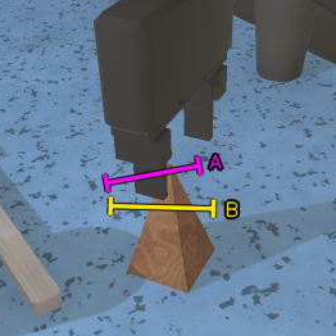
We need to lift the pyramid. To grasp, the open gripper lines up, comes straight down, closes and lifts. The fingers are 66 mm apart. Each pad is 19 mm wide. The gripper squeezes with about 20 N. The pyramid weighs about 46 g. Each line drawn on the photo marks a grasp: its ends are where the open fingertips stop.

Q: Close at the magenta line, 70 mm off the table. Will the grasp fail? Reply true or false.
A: true
